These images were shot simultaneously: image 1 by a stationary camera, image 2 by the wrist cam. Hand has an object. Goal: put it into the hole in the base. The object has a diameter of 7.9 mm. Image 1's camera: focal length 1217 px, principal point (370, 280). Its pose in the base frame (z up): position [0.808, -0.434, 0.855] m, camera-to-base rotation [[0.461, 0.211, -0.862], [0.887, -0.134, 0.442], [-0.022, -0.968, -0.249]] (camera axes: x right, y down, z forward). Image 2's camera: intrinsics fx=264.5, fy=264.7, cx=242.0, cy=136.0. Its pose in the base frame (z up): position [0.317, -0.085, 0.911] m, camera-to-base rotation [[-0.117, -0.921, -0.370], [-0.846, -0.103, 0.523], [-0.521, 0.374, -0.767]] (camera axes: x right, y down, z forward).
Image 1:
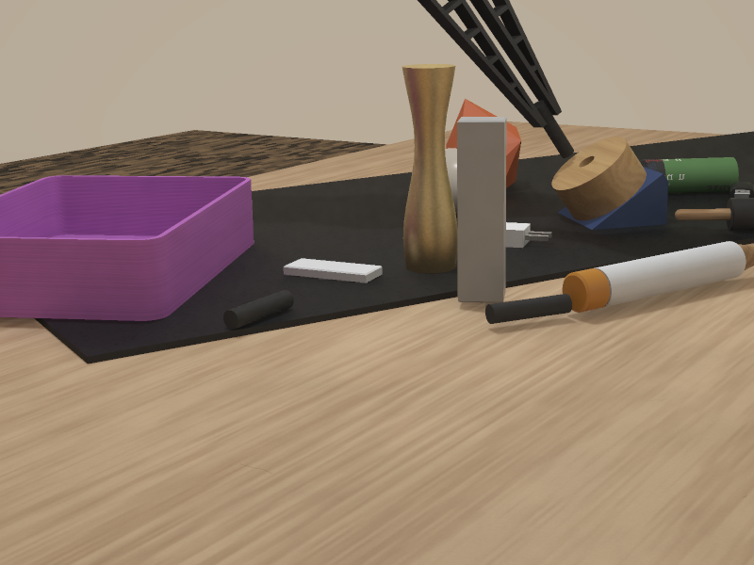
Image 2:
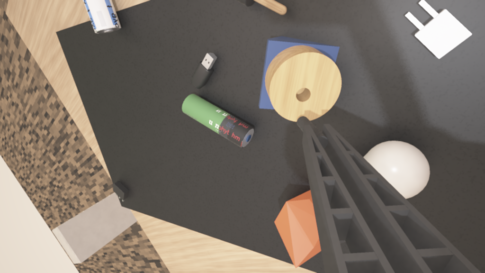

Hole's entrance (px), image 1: (586, 161)
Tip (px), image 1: (567, 153)
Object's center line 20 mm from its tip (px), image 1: (550, 126)
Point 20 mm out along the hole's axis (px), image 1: (567, 132)
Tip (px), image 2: (302, 121)
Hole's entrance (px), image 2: (303, 94)
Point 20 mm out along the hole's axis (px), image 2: (312, 107)
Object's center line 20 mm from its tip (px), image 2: (312, 132)
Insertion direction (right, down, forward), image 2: [-0.05, -0.49, 0.87]
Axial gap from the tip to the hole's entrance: 4.1 mm
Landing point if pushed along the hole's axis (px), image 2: (300, 119)
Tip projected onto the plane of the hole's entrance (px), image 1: (571, 159)

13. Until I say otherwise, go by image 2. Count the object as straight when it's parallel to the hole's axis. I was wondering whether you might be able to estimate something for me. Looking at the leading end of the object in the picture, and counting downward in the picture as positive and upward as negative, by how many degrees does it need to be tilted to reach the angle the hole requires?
-8°

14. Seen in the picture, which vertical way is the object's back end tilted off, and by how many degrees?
Up, 8°

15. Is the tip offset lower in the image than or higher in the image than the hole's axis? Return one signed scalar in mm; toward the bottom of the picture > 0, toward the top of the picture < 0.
+17.4

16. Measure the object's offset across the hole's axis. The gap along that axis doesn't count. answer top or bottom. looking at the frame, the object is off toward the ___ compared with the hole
bottom

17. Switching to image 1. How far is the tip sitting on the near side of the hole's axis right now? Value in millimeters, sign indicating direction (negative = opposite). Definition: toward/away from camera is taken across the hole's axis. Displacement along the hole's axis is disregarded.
-16.3

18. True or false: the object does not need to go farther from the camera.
True

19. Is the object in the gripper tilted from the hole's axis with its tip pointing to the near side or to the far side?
Far side

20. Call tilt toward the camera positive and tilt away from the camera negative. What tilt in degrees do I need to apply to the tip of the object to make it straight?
+8°
